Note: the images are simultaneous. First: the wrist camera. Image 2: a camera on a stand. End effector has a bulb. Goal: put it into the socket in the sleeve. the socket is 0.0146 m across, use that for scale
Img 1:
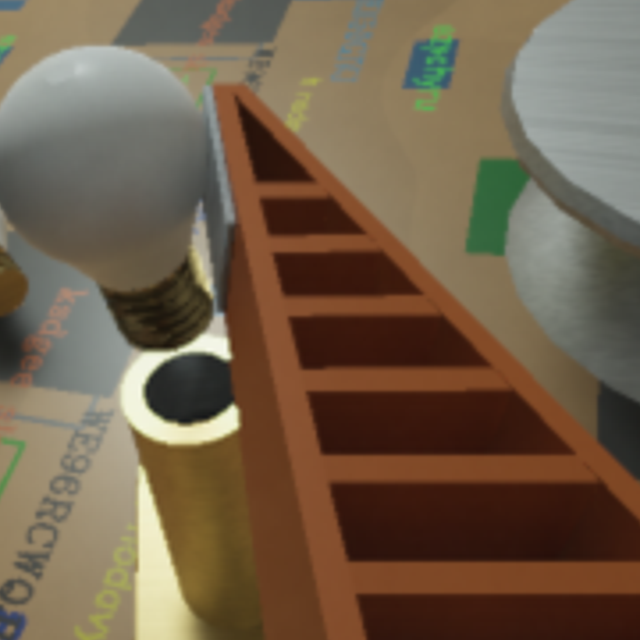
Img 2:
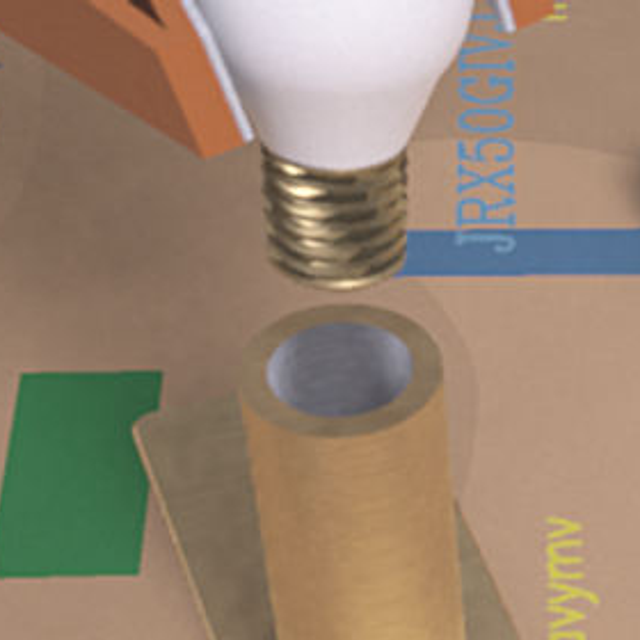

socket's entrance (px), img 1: x=191, y=387
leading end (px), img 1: x=167, y=316
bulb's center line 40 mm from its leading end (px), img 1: x=69, y=92
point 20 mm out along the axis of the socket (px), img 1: x=167, y=287
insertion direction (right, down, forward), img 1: [0.23, 0.75, 0.62]
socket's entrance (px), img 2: x=340, y=369
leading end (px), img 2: x=336, y=256
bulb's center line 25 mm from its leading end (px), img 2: x=332, y=27
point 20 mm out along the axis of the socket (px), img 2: x=322, y=215
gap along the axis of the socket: 14.7 mm
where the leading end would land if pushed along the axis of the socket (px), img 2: x=349, y=367
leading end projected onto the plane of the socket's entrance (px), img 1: x=184, y=387
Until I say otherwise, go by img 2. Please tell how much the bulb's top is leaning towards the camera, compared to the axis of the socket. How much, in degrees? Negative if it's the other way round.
-7
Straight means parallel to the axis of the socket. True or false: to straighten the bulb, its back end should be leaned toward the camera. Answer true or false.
true
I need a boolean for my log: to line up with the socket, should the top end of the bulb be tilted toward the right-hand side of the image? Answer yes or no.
no
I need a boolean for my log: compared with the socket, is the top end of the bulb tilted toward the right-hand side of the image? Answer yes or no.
yes
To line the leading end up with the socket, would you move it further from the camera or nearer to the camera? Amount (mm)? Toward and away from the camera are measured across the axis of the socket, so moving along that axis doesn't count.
nearer, 0.2 mm
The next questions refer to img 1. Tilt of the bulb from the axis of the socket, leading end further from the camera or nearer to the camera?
further
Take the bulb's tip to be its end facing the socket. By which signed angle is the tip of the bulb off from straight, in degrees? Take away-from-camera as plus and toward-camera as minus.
+5°
